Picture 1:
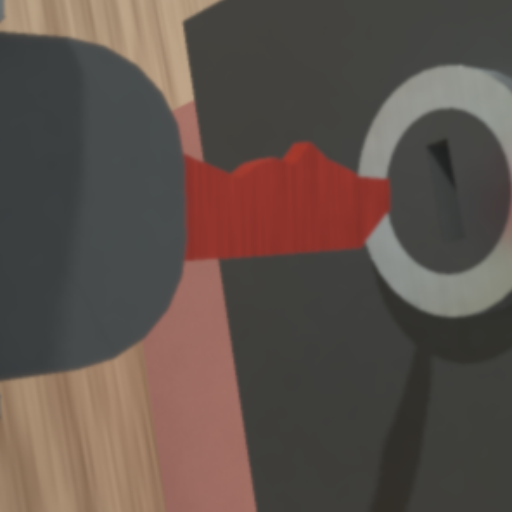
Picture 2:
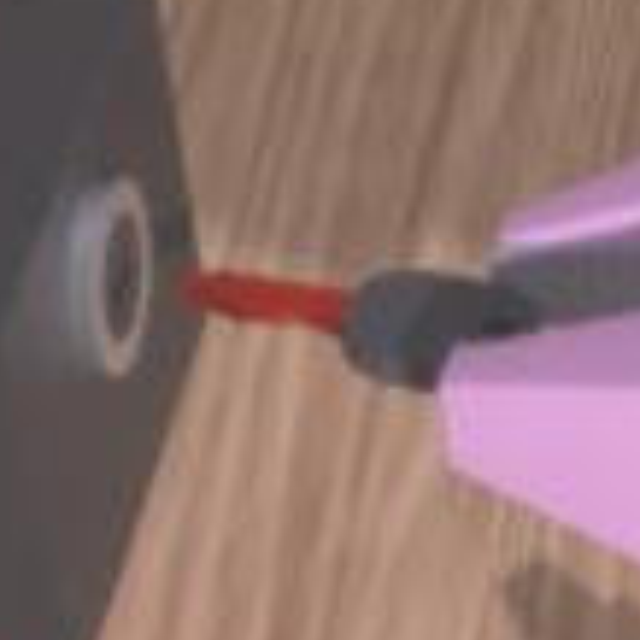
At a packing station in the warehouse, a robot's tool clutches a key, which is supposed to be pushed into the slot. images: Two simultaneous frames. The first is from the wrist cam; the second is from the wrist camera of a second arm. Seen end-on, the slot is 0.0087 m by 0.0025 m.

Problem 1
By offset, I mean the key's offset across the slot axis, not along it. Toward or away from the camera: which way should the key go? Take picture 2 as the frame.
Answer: Toward the camera

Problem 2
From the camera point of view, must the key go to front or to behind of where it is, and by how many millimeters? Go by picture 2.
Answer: To front, 0.7 mm

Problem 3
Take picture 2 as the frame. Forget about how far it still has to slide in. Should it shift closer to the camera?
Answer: Yes

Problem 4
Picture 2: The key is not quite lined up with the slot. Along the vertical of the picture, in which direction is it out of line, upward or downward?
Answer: Downward

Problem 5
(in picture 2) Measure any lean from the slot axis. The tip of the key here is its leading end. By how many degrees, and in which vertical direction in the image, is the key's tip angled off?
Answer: 5° up

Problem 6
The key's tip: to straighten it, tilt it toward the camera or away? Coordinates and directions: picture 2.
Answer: Away, by 4°.
